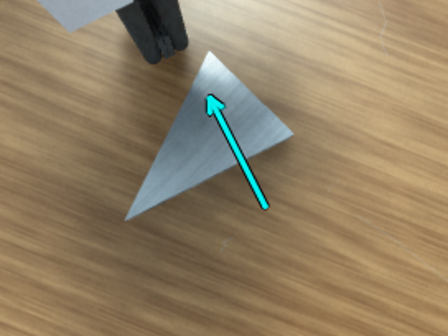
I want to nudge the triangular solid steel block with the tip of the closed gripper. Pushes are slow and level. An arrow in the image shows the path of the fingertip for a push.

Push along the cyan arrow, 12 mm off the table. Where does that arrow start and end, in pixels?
From (265, 206) to (209, 98)

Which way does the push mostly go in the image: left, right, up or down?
up

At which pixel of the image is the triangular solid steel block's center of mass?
(210, 137)

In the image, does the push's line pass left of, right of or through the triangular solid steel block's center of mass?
Right of it

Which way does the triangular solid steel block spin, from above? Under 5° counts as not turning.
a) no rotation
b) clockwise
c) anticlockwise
c
